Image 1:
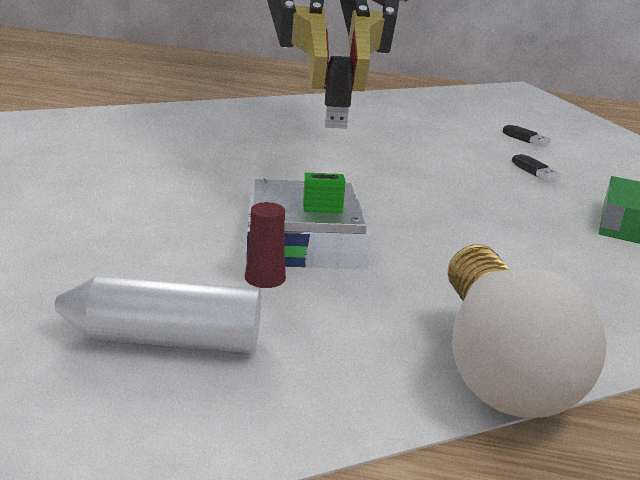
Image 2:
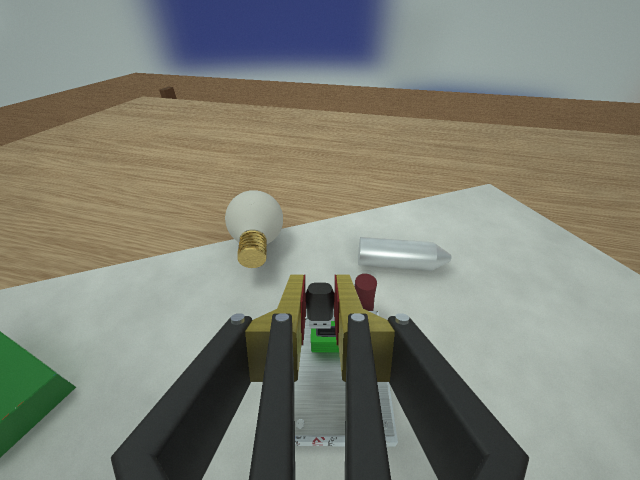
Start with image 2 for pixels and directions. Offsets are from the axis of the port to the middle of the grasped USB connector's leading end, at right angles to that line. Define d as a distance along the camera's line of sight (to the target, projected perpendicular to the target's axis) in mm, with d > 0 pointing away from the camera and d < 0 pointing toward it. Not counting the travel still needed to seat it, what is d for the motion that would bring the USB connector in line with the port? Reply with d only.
7.6

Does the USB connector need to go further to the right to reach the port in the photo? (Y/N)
Y
